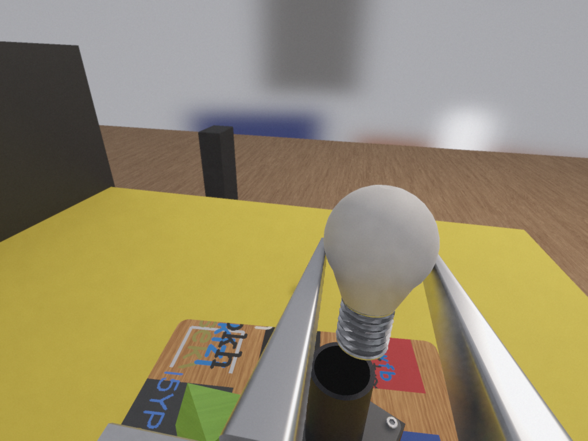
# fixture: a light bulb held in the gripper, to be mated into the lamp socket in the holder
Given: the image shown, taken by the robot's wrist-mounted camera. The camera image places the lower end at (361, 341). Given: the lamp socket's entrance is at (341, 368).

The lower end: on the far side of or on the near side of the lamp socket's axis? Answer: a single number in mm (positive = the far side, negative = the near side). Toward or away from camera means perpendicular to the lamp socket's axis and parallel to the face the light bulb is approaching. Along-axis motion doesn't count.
9.2

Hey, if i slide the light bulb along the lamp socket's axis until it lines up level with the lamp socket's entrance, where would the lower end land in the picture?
(358, 357)

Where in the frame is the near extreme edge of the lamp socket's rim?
(337, 394)

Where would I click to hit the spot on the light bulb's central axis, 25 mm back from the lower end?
(368, 299)

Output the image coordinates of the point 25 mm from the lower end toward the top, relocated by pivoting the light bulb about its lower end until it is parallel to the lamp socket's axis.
(367, 303)

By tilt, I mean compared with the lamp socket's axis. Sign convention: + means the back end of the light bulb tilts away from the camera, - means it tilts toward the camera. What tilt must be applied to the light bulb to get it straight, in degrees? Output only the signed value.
-7

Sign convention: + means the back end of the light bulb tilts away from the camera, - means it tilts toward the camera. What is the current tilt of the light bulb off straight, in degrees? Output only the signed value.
+7

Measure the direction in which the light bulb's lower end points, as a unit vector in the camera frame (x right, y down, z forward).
[-0.07, 0.94, 0.35]

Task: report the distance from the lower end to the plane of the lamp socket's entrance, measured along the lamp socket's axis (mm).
11.1

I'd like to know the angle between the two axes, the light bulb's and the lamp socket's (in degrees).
7
